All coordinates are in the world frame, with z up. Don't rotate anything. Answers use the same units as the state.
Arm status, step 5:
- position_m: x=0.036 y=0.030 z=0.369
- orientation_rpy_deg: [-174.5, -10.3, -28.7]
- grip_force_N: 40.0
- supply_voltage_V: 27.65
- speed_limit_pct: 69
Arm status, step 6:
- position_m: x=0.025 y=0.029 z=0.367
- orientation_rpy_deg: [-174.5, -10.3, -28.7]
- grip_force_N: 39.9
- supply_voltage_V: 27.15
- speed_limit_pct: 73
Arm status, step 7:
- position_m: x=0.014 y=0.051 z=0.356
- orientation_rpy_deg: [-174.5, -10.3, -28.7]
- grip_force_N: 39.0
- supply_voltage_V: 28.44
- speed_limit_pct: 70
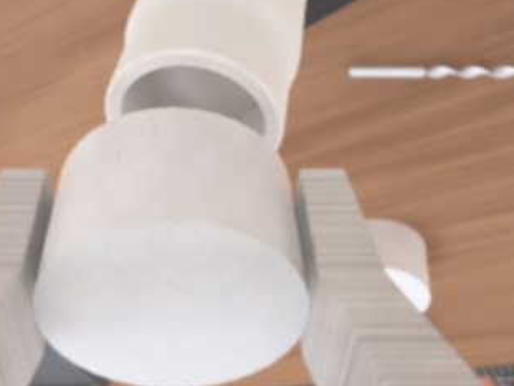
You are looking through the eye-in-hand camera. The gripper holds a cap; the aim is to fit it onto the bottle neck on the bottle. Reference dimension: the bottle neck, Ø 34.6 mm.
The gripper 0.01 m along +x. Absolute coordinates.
x=0.024 y=0.051 z=0.356
